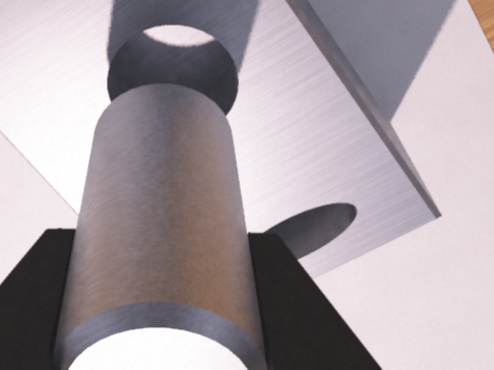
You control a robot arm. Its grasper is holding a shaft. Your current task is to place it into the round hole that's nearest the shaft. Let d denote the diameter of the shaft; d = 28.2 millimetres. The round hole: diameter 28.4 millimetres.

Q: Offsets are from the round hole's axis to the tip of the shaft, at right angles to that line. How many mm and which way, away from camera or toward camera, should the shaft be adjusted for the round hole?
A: 6.2 mm toward the camera.
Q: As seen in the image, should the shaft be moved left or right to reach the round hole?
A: Right
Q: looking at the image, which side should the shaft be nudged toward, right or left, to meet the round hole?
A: right
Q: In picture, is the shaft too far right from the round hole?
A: No
